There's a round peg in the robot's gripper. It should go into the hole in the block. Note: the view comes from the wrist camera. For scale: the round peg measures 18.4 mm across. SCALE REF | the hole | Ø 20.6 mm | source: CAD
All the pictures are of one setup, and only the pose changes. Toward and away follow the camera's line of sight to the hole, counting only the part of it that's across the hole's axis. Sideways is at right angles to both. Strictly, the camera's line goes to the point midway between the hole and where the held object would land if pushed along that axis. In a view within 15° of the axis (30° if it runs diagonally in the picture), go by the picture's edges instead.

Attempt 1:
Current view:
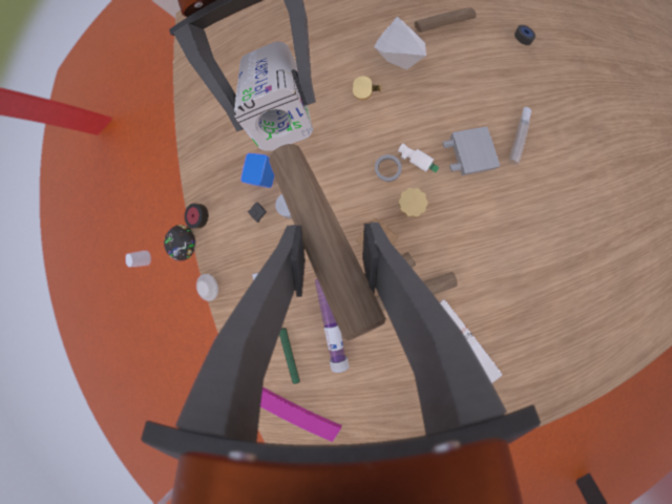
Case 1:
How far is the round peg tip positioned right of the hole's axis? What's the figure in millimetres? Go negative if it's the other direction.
4
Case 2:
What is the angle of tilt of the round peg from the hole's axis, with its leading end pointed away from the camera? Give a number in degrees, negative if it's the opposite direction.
4
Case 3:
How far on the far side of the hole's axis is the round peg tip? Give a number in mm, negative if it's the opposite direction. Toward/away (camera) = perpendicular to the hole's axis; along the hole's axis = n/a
-2
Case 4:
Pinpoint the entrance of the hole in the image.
(275, 124)
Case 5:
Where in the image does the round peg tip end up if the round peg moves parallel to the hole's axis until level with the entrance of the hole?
(281, 121)
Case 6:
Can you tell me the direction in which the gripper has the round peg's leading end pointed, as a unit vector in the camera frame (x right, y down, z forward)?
[-0.39, -0.84, 0.37]

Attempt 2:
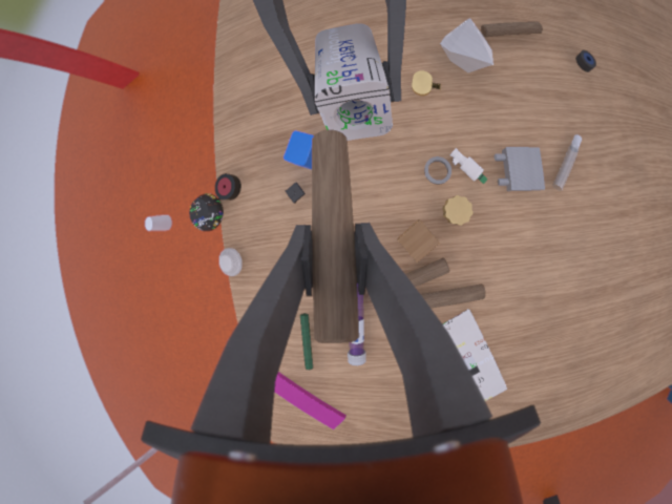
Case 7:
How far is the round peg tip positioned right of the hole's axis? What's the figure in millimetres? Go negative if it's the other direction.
-15
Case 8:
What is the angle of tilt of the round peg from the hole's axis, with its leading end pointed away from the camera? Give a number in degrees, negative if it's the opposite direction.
0
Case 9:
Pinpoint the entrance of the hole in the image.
(355, 115)
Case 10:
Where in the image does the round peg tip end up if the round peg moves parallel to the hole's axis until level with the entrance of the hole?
(328, 117)
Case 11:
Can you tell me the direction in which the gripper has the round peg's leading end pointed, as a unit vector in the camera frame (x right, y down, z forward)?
[-0.03, -0.96, 0.27]

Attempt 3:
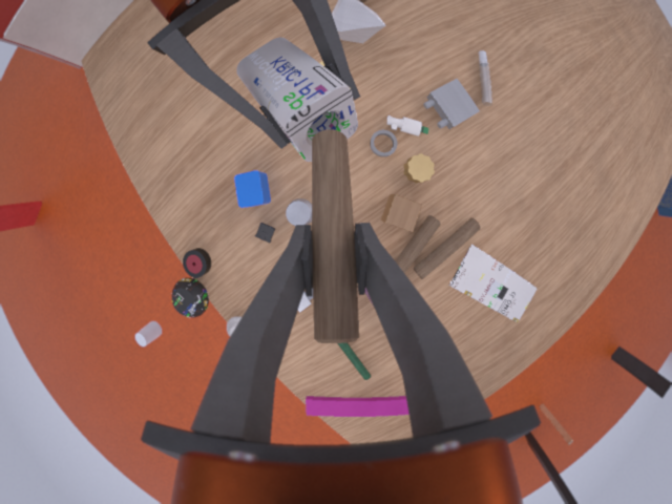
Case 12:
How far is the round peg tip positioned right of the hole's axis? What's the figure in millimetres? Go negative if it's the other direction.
-2
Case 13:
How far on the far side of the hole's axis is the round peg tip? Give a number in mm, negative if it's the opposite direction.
1
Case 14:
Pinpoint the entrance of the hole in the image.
(325, 129)
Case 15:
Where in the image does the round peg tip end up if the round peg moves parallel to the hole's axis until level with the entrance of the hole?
(323, 132)
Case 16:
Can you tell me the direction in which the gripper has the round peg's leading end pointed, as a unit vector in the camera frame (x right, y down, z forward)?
[-0.03, -0.96, 0.27]

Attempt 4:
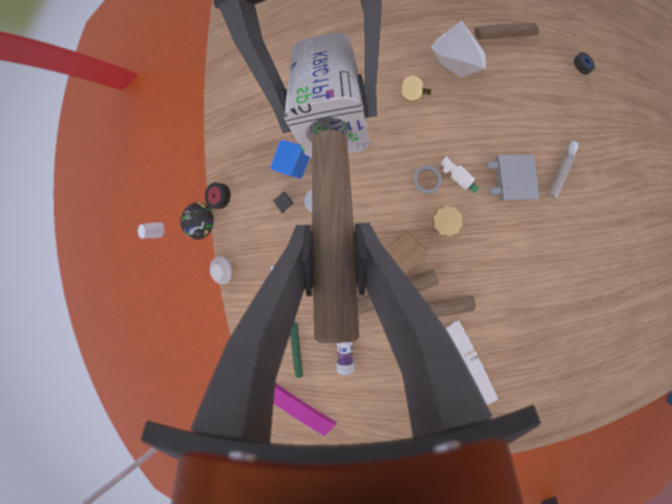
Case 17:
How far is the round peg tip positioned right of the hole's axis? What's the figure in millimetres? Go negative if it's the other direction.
0
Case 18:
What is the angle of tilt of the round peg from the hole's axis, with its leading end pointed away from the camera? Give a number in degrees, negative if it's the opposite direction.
0
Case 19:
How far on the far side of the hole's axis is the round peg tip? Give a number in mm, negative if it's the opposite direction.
0
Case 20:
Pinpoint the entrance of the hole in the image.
(329, 133)
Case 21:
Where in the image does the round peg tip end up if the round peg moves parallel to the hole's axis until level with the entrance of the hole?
(329, 133)
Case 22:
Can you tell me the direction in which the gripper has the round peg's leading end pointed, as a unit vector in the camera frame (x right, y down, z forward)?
[-0.03, -0.96, 0.27]

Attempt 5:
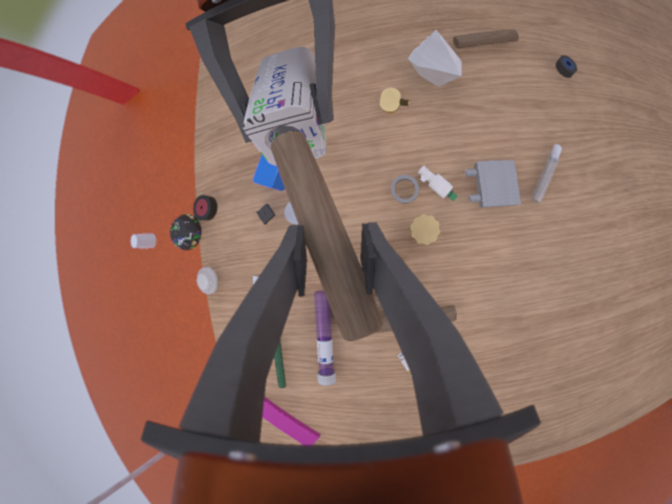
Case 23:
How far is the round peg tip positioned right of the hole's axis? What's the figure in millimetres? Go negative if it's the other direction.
1
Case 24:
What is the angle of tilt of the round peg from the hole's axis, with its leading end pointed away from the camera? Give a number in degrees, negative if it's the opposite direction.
-5
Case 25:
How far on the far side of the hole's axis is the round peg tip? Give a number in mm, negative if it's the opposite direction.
-12
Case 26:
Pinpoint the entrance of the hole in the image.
(285, 140)
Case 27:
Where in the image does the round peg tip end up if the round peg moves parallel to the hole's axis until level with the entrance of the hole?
(288, 125)
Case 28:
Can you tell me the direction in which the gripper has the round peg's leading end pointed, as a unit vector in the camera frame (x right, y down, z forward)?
[-0.37, -0.91, 0.18]

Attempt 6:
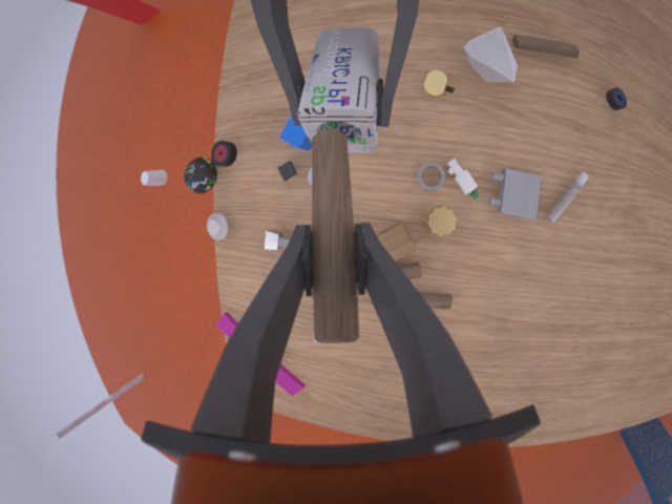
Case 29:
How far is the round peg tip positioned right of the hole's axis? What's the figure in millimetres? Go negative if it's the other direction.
-5
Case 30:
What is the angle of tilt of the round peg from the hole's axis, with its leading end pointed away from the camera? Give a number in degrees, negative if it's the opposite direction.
9
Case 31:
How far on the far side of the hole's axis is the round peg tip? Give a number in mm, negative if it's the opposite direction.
-2
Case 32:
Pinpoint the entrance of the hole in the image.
(339, 134)
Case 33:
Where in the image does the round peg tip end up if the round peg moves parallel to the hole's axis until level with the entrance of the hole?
(330, 130)
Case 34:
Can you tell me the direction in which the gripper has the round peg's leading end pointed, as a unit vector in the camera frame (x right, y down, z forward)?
[-0.03, -0.96, 0.27]

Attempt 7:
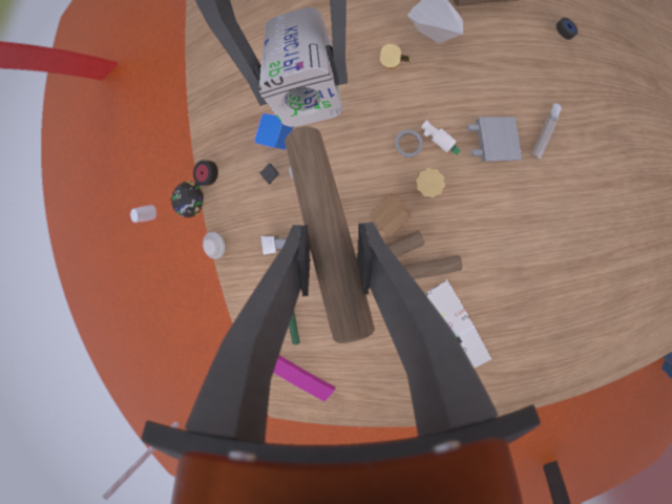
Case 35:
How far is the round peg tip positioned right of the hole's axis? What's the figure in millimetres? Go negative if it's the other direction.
-1
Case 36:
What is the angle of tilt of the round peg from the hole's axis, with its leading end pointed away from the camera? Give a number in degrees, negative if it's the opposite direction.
1
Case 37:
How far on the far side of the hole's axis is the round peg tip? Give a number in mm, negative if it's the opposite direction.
-4
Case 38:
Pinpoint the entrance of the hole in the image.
(302, 102)
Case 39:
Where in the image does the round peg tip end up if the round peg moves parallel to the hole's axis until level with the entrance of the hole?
(300, 98)
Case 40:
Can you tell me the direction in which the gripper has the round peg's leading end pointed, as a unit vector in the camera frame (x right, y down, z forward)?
[-0.25, -0.95, 0.17]
